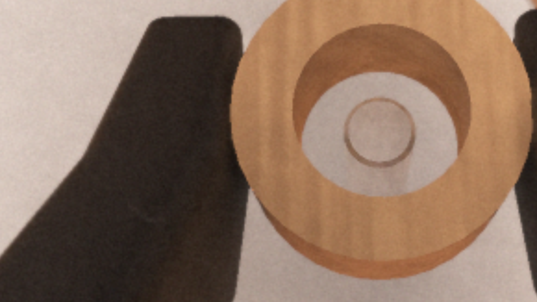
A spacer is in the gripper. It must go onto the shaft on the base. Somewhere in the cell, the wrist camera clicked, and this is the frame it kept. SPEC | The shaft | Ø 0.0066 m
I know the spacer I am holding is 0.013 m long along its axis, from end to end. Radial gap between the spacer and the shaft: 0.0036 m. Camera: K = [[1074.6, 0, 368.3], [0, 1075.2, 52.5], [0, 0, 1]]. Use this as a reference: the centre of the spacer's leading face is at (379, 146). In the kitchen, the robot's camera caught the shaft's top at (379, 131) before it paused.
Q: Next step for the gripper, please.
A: It's lined up and straight, so slide it straight on.
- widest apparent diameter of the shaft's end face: 63 px
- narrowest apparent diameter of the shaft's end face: 60 px
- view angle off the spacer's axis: 13°
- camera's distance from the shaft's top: 9.7 cm
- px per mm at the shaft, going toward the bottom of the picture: 10.8

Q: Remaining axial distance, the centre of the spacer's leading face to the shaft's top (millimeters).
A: Unclear from nearly end-on: probably 0 to 7 mm. A look from the side would help.
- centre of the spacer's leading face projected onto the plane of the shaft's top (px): (379, 150)
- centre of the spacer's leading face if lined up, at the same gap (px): (380, 126)
